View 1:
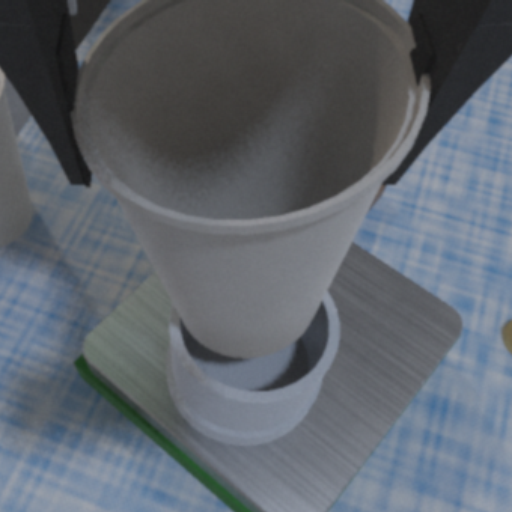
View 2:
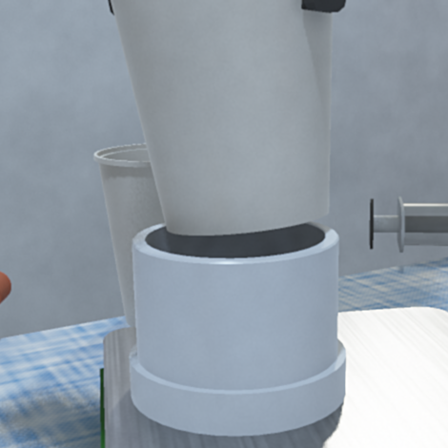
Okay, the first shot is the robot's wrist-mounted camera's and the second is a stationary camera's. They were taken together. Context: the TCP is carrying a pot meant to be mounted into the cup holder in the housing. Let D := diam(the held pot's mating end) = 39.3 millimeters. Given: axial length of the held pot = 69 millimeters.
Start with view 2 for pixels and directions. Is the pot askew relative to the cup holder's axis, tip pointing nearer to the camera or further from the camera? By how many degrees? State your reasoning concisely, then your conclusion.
If it were straight, the pot would be seen about 78° from end-on
It's seen about 81° from end-on
Its tail end leans 81 - 78 = 3° further from the camera, so its tip points nearer to the camera
=> Nearer, 3 degrees

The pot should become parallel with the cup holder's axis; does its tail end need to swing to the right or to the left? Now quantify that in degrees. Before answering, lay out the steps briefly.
Tip at (247, 219)
30 mm back along its center line: (233, 94)
If it were straight, that would be at (245, 93)
The difference has a component of 11.8 px to the left
At about 4.27 px/mm, that's 11.8 / 4.27 = 2.8 mm
Its tail end leans asin(2.8 / 30) = 5° that way, so its tip points to the right
=> Right, 5 degrees

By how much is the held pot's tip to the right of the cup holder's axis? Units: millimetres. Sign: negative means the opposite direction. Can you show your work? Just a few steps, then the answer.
Tip at (247, 219), cup holder at (235, 235)
Gap along the axis ≈ 2.3 mm
Pushed straight in, it lands at (247, 228)
Its miss has a component of 12.9 px to the right
Scale that way ≈ 4.2 px/mm
Offset = 12.9 / 4.2 = 3.1 mm
=> 3.1

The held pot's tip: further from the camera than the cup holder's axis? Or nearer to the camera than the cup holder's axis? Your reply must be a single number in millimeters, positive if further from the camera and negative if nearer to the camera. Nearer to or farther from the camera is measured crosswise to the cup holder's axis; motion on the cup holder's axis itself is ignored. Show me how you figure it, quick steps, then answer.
View 2: tip at (247, 219), cup holder at (235, 235)
View 1: tip at (246, 294), cup holder at (254, 321)
Let g be the gap along the axis, d the offset away from view 2's camera, and s the offset to the right in view 2
s ≈ 3.1 mm
In view 2 it looks 3.9 mm out along the axis: 0.97 g + 0.23 d = 3.9
In view 1 it looks -4.0 mm across the axis (right is positive): -0.82 d + 0.58 s = -4.0
Solving: g = 2.3 mm, d = 7.1 mm
=> 7.1

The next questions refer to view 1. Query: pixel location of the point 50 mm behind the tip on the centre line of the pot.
(244, 165)

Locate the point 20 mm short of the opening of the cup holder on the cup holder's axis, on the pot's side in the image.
(263, 283)

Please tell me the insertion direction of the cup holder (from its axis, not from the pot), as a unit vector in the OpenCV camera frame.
[0.00, 0.39, 0.92]

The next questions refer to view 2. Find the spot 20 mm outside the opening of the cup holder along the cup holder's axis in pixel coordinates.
(233, 150)

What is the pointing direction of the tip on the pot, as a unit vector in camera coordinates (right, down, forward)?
[0.11, 0.98, 0.17]

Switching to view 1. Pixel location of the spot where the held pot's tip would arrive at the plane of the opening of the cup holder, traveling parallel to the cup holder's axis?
(245, 298)
